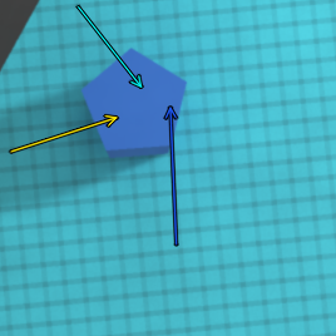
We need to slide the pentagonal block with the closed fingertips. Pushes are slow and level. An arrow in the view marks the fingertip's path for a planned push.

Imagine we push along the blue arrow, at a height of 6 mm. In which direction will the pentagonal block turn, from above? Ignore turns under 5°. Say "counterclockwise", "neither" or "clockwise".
counterclockwise
